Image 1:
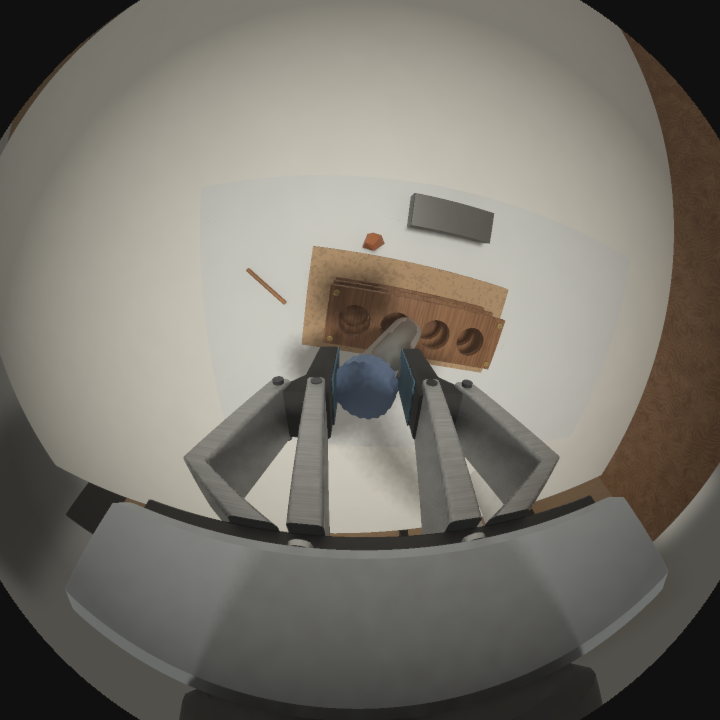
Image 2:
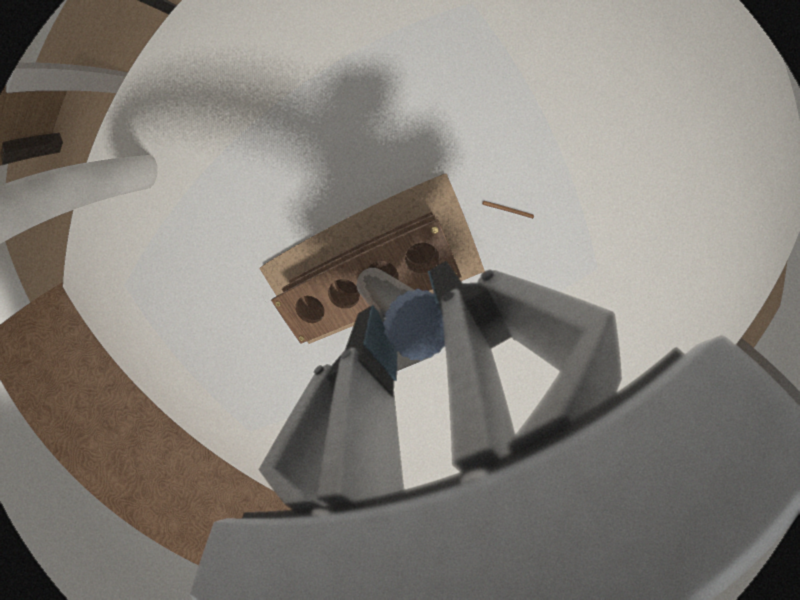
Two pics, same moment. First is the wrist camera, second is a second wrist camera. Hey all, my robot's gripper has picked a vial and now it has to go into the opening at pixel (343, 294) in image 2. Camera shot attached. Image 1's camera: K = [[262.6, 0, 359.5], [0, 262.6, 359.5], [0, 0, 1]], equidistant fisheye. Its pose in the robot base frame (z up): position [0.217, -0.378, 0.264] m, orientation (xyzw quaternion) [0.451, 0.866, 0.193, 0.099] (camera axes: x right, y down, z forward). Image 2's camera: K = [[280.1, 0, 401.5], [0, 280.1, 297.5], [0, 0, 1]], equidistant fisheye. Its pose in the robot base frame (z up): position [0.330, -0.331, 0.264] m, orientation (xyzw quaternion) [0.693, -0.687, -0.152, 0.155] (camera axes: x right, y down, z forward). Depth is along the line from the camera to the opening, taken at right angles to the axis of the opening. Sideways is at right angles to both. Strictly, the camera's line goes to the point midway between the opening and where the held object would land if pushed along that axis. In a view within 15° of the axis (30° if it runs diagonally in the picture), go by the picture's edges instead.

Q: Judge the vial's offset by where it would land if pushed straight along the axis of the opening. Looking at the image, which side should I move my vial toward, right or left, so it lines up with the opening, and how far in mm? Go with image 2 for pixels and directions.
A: Left, 17.8 mm
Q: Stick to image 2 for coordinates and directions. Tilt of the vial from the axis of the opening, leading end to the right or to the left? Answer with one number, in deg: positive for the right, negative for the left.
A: -13
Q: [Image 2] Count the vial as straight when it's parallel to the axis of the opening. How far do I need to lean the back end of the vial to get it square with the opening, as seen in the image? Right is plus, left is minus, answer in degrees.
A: -13°
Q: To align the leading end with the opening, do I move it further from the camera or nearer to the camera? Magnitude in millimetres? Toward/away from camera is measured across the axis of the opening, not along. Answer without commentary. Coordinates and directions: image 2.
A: Further, 19.0 mm
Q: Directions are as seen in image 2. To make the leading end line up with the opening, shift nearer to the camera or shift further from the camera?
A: Further
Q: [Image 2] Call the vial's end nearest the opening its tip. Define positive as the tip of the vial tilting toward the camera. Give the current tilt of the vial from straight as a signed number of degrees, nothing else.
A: -17
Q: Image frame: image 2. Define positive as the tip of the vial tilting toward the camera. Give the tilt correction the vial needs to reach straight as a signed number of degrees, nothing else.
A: 17
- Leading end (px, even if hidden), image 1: x=406, y=331
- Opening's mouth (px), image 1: x=435, y=335
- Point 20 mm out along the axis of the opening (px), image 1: x=441, y=344
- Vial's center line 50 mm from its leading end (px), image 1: x=390, y=353
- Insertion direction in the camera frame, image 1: [0.00, -0.42, 0.91]
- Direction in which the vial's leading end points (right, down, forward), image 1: [0.35, -0.37, 0.86]
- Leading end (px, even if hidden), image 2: x=372, y=283
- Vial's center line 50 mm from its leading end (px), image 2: x=390, y=299
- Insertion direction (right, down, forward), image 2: [0.00, -0.42, 0.91]
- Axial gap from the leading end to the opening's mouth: 5.0 mm
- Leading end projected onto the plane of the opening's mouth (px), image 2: x=372, y=281
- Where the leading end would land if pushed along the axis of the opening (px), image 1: x=405, y=329
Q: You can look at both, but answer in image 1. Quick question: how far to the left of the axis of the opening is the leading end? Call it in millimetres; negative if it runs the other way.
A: 25.7
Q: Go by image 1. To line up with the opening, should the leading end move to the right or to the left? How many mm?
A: Right, 25.7 mm
